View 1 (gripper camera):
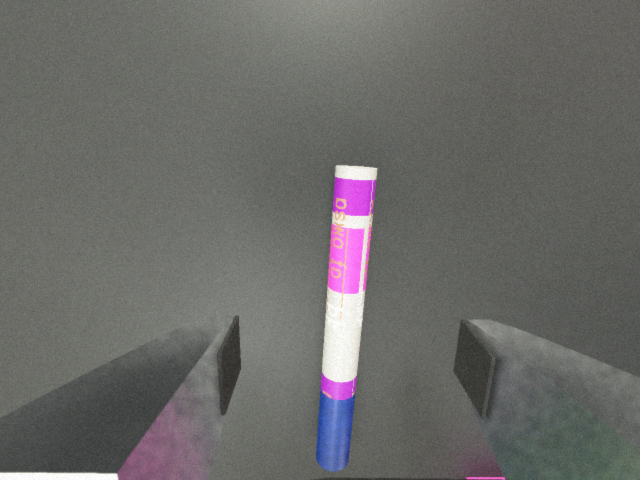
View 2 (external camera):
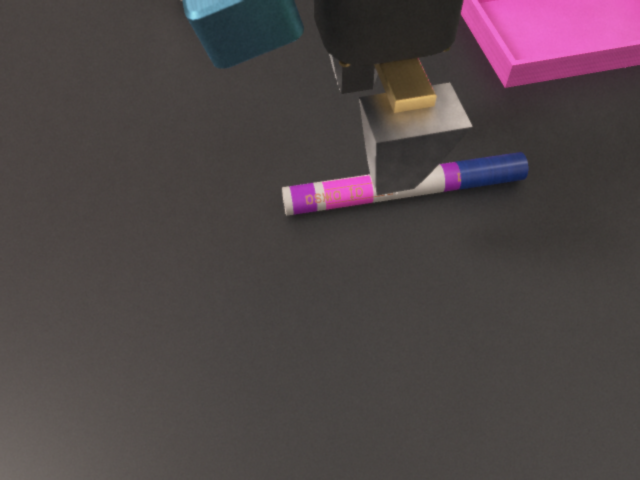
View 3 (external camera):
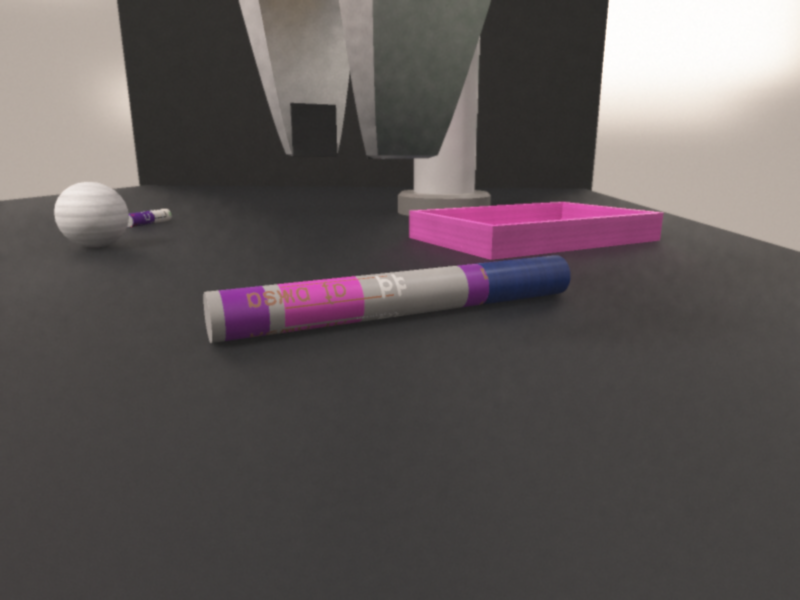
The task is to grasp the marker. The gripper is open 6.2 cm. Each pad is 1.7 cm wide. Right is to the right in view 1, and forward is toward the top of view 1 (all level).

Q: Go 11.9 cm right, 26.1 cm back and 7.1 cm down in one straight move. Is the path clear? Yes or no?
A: No
